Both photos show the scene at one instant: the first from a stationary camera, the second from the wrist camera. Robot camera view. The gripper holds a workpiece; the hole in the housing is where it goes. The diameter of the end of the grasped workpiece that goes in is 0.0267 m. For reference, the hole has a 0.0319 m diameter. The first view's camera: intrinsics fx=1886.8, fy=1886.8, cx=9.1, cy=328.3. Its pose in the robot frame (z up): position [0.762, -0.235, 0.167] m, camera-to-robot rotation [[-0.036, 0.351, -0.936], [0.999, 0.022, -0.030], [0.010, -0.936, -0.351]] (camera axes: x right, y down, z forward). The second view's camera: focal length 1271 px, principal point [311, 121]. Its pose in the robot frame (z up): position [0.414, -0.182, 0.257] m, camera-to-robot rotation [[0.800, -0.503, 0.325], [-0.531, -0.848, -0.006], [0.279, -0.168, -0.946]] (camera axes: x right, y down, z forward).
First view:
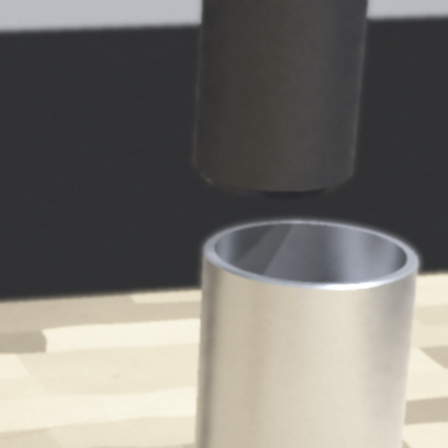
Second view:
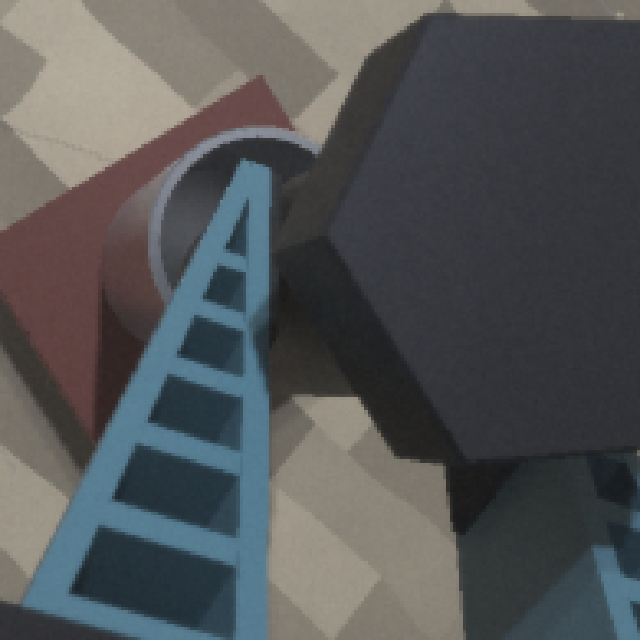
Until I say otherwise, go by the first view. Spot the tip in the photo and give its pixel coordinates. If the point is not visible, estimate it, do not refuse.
[271, 177]
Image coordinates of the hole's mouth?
[310, 251]
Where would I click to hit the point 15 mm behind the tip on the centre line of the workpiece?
[277, 90]
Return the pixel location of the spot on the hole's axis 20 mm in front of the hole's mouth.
[318, 134]
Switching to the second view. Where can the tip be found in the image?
[265, 299]
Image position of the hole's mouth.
[263, 240]
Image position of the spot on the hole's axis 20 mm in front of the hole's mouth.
[299, 228]
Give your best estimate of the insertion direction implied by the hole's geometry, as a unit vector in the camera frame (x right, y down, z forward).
[-0.28, 0.17, 0.95]
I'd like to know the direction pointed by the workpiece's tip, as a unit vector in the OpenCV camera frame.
[-0.30, 0.19, 0.93]
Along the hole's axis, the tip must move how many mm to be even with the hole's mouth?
11 mm
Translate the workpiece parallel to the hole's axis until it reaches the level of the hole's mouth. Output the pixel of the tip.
[247, 301]
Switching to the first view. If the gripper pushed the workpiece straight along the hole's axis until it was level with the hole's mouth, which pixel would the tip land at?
[267, 237]
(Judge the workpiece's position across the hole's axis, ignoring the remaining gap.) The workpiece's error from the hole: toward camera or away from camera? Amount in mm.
Away from camera, 6 mm.
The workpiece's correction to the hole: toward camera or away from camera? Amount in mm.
Toward camera, 6 mm.
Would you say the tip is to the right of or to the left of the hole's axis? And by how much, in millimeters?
7 mm left
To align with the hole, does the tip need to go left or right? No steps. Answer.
right
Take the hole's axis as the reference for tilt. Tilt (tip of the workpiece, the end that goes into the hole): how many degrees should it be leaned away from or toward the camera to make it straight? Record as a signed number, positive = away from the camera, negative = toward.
-2°
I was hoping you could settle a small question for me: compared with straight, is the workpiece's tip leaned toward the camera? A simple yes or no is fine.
No
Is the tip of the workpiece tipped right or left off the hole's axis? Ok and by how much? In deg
1° left
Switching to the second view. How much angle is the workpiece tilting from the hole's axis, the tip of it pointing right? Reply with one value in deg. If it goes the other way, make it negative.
-1
